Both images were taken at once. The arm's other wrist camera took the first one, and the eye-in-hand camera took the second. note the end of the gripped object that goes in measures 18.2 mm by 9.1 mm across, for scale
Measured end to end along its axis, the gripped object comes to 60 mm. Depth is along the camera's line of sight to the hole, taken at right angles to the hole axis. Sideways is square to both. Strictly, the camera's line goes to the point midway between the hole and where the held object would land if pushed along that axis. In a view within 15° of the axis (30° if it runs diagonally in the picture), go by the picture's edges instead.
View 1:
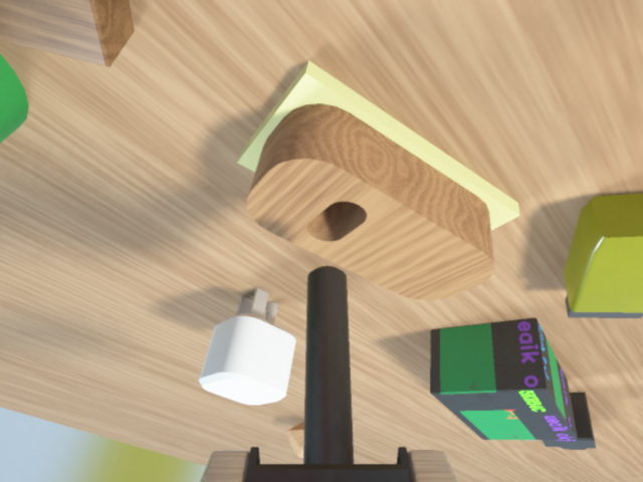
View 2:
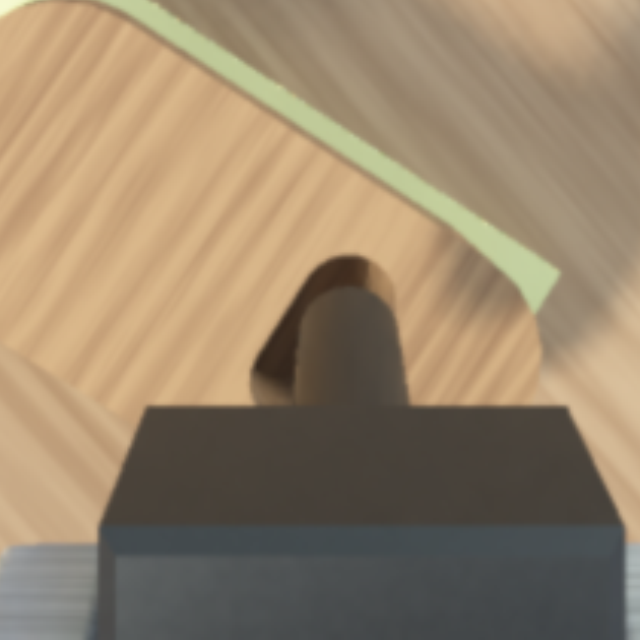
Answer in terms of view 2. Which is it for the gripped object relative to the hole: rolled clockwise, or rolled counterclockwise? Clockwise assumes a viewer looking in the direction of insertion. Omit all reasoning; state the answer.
counterclockwise
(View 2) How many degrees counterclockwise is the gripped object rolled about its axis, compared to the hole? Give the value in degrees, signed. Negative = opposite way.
34
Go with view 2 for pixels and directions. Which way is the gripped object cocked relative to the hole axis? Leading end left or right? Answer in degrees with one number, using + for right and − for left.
8
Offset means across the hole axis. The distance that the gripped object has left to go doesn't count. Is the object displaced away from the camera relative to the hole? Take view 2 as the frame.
No
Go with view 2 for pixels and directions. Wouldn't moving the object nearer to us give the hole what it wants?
No
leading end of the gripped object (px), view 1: (326, 283)
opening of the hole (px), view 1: (336, 222)
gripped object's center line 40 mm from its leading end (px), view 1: (328, 467)
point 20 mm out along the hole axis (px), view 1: (325, 289)
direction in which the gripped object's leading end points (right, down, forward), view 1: [0.00, -0.81, 0.59]
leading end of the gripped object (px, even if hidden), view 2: (349, 383)
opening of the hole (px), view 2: (323, 342)
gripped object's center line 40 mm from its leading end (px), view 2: (356, 597)
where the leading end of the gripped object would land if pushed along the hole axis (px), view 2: (323, 330)
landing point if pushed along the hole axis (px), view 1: (335, 225)
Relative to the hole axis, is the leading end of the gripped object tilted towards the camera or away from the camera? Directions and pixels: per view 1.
away
